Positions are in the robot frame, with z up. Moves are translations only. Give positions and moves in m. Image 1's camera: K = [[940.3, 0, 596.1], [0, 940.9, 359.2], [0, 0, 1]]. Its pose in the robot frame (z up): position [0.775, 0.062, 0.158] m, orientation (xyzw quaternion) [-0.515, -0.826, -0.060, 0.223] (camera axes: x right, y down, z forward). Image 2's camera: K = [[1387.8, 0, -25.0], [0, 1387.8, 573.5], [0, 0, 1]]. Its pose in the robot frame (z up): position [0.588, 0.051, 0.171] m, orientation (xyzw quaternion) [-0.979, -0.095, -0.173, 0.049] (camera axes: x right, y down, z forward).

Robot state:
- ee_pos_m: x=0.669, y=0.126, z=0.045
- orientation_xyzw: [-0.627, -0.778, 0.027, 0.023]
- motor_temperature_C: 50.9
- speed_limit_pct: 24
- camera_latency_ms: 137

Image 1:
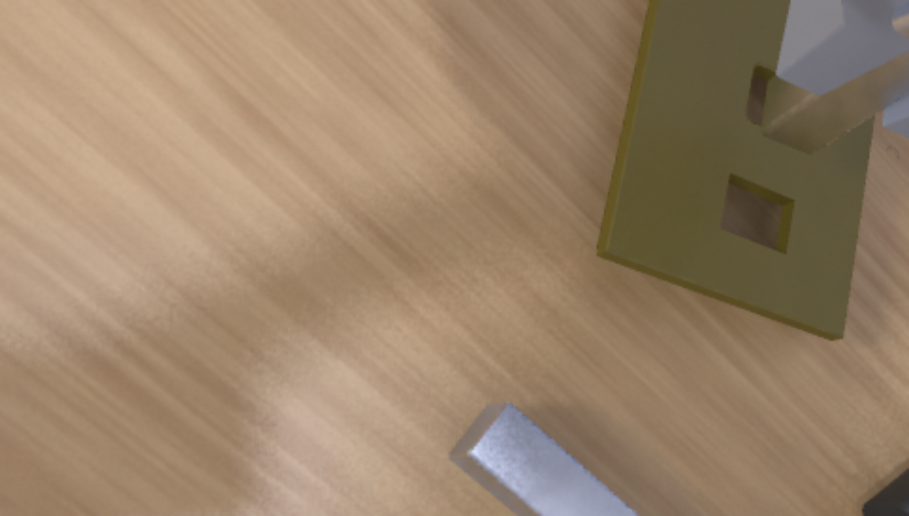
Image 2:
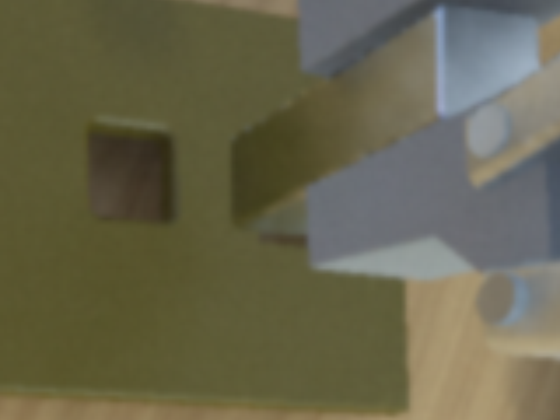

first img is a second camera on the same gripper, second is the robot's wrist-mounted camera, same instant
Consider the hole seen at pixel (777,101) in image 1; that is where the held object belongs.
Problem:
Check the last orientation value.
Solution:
[-0.627, -0.778, 0.027, 0.023]

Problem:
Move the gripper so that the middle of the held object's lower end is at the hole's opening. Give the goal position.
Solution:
x=0.656, y=0.129, z=0.031

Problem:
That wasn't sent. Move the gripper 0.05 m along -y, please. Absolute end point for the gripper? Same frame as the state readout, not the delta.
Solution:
x=0.669, y=0.076, z=0.045
